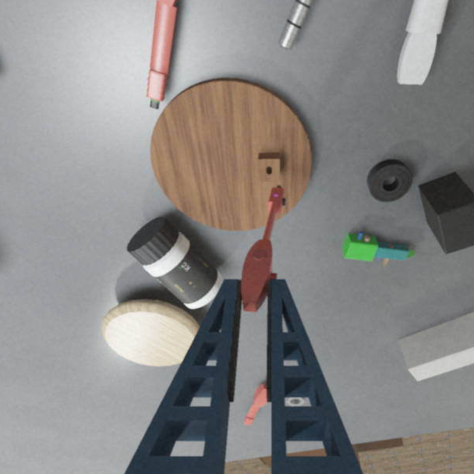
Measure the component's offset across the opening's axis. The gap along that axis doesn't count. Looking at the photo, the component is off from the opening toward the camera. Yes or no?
No
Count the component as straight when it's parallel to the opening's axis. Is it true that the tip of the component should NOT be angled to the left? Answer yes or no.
no
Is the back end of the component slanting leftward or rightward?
It slants leftward.
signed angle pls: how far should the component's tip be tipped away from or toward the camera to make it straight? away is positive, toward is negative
+4°
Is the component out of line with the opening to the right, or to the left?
right
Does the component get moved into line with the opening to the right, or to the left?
left
